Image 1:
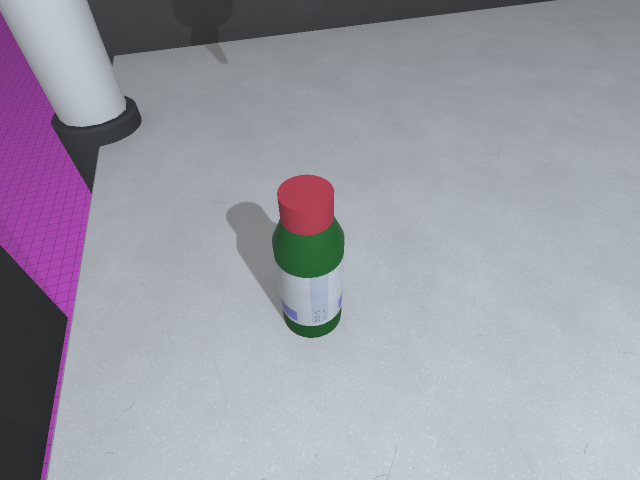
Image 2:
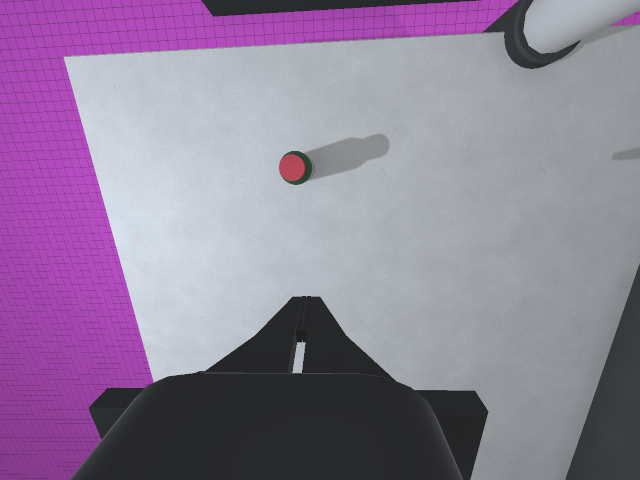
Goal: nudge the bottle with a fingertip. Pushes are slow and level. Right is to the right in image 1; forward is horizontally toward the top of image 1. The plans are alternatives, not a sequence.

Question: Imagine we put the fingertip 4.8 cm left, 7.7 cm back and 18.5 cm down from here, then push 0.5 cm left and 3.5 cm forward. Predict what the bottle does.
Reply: It starts to tip over.

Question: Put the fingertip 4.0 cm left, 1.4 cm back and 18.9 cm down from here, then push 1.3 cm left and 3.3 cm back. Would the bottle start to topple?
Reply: Yes.
